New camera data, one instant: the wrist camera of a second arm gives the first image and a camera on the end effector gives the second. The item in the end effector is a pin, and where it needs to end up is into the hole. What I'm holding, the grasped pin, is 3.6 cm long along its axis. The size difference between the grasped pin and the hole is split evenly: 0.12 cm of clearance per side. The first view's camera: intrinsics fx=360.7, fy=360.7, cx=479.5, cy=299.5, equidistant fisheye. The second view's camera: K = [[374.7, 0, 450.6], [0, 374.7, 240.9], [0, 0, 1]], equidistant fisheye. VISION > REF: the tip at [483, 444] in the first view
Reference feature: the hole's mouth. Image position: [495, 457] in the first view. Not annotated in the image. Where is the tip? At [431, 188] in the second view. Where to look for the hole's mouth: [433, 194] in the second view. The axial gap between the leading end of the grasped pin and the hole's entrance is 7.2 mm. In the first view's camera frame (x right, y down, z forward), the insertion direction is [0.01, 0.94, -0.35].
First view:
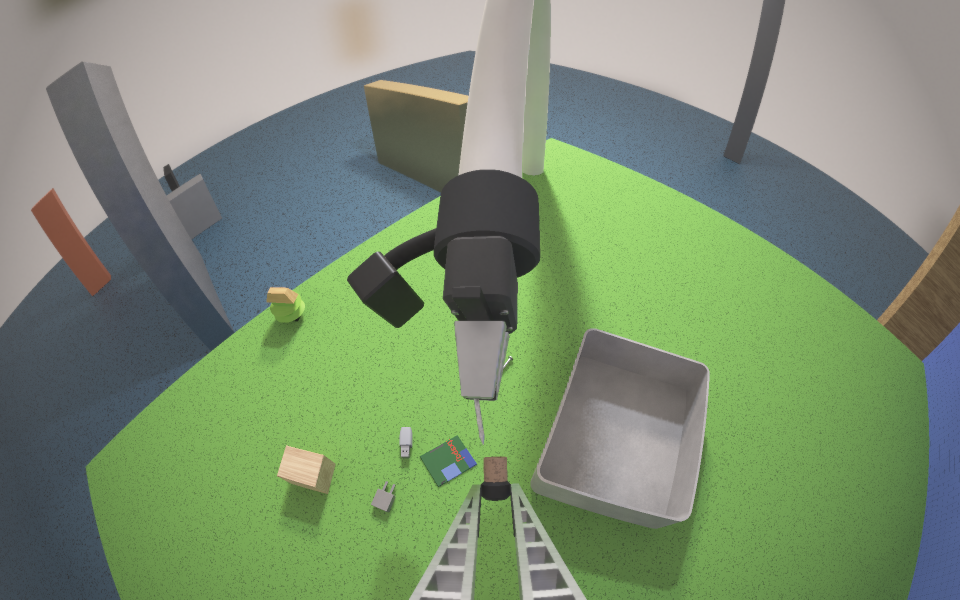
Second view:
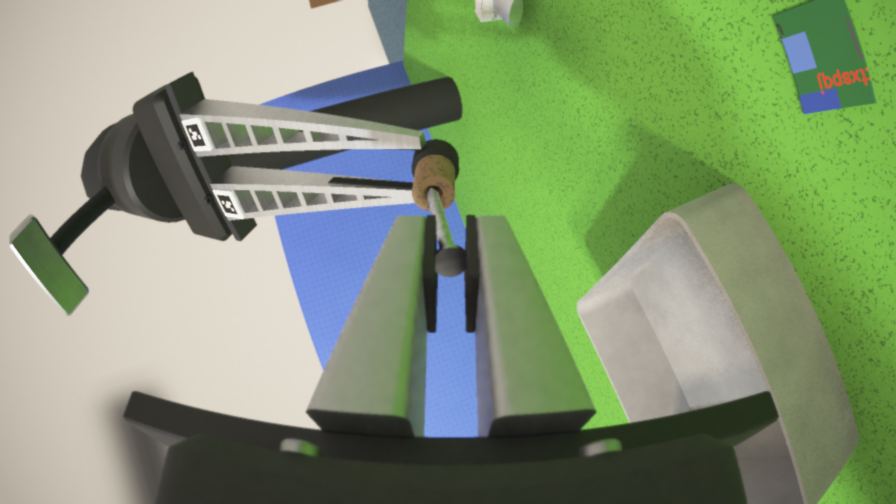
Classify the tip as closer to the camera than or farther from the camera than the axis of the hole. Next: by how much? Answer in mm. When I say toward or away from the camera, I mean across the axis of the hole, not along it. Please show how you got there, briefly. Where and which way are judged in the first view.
The first view: tip at [483, 444], hole at [495, 457]
The second view: tip at [431, 188], hole at [433, 194]
Let g be the gap along the axis, d the offset away from the first view's camera, and s the offset to the right in the first view
s ≈ -6.6 mm
In the first view it looks 7.3 mm out along the axis: 1.0 g + 0.08 d = 7.3
In the second view it looks -0.7 mm across the axis (right is positive): 0.98 d + 0.22 s = -0.7
Solving: g = 7.2 mm, d = 0.8 mm
Answer: 0.8 mm farther

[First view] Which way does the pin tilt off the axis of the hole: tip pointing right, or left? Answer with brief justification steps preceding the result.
Tip at [483, 444]
20 mm back along its center line: [478, 411]
If it were straight, that would be at [482, 410]
The difference has a component of 4.8 px left
At about 1.76 px/mm, that's 4.8 / 1.76 = 2.7 mm
Its rear end leans asin(2.7 / 20) = 8° that way, so its tip points right
Answer: right

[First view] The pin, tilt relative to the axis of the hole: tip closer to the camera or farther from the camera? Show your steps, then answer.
If it were straight, the pin would be seen about 87° from end-on
It's seen about 97° from end-on
Its rear end leans 97 - 87 = 10° farther from the camera, so its tip points closer to the camera
Answer: closer
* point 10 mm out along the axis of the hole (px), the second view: [432, 213]
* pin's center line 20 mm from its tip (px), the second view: [440, 222]
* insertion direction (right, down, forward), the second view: [0.00, -0.65, 0.76]
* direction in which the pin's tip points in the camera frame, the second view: [-0.15, -0.51, 0.85]
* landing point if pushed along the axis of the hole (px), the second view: [432, 175]
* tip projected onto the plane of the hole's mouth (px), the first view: [483, 457]

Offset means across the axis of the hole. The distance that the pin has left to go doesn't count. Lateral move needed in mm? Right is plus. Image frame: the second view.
0.8 mm

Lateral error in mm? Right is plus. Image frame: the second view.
-0.8 mm
